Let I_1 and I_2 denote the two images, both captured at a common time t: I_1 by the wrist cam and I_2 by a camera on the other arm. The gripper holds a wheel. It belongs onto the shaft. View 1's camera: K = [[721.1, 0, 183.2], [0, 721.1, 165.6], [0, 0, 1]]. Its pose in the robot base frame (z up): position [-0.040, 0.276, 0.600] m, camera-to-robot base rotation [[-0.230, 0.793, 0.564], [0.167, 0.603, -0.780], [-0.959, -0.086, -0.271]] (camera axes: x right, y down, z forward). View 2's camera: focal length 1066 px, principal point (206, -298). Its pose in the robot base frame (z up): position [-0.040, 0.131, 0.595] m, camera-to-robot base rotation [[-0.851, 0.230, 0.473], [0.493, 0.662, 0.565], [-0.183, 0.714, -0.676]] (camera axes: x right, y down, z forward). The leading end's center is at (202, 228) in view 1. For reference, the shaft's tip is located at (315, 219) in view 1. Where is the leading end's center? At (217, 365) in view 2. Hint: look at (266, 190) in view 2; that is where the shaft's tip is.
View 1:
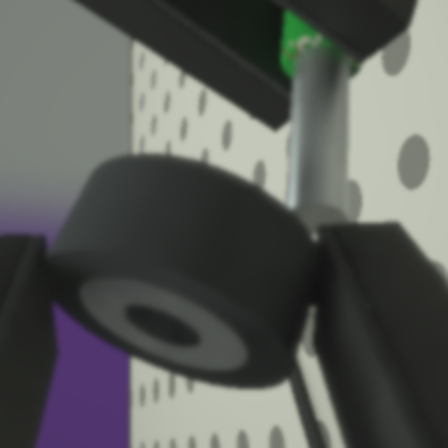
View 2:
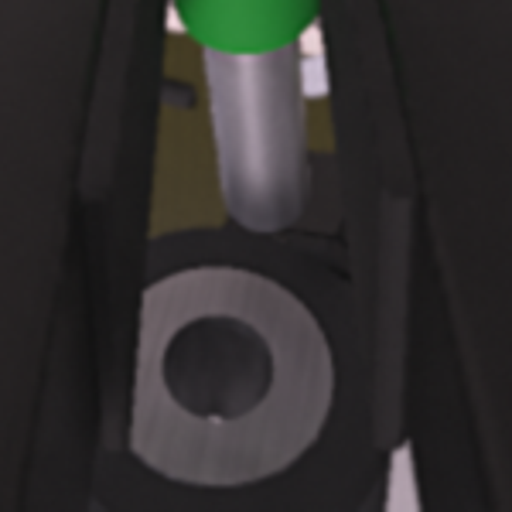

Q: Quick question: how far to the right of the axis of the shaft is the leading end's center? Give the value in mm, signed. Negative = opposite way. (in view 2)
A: -5.8

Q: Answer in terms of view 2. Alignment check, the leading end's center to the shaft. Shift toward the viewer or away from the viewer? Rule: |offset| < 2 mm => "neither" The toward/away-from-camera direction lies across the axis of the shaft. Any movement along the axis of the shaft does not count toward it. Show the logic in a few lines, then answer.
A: View 2: leading end at (217, 365), shaft at (266, 190)
View 1: leading end at (202, 228), shaft at (315, 219)
Let g be the gap along the axis, d the offset away from view 2's camera, and s the offset to the right in view 2
s ≈ -5.8 mm
In view 2 it looks 12.4 mm out along the axis: 0.53 g - 0.85 d - 0.04 s = 12.4
In view 1 it looks 1.8 mm out along the axis: 0.87 g + 0.33 d - 0.38 s = 1.8
Solving: g = 4.0 mm, d = -11.8 mm
=> Away

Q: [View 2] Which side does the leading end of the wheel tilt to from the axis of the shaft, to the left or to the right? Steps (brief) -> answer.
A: Leading end at (217, 365)
10 mm back along its center line: (216, 449)
If it were straight, that would be at (227, 422)
The difference has a component of 13.2 px to the left
At about 11.8 px/mm, that's 13.2 / 11.8 = 1.1 mm
Its rear end leans asin(1.1 / 10) = 6° that way, so its leading end points to the right
=> Right

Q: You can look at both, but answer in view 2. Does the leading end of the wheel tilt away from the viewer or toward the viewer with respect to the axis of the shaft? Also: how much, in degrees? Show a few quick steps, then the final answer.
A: Leading end at (217, 365)
10 mm back along its center line: (216, 449)
If it were straight, that would be at (227, 422)
The difference has a component of 26.1 px toward the viewer
At about 13.19 px/mm, that's 26.1 / 13.19 = 2.0 mm
Its rear end leans asin(2.0 / 10) = 12° that way, so its leading end points away from the viewer
=> Away, 12°
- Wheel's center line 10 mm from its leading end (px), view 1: (171, 303)
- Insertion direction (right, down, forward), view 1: [0.14, -0.83, 0.55]
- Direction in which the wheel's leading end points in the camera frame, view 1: [0.36, -0.77, 0.53]
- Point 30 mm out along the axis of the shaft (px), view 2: (282, 359)
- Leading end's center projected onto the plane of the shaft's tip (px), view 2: (213, 340)
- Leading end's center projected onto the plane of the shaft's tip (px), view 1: (207, 199)
